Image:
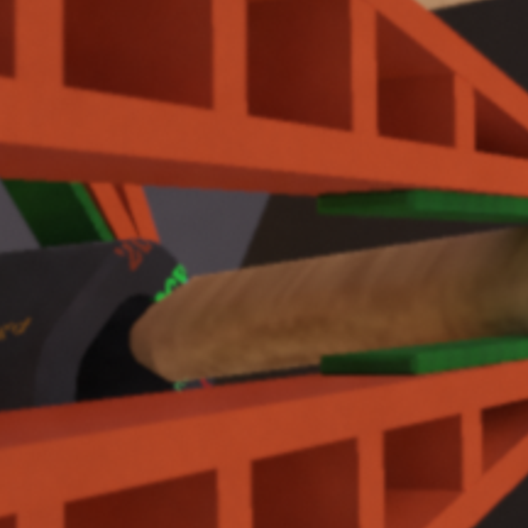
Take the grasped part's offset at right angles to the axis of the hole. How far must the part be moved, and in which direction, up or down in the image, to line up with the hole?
3.7 mm down
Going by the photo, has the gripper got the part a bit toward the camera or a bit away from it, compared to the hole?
A bit away from the camera, 2.2 mm.
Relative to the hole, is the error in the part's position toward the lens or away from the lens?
Away from the lens
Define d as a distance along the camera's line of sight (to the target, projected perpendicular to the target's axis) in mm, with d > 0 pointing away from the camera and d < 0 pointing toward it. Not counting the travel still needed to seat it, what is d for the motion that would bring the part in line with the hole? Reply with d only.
-2.2
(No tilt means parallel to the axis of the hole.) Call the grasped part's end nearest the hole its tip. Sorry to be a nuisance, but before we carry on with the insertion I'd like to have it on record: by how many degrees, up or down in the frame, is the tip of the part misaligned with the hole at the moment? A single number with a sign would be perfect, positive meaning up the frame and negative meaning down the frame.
-3°
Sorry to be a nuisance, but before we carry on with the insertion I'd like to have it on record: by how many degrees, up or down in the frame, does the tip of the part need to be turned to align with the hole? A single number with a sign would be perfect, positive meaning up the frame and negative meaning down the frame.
+3°
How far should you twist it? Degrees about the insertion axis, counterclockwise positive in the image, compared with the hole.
+8
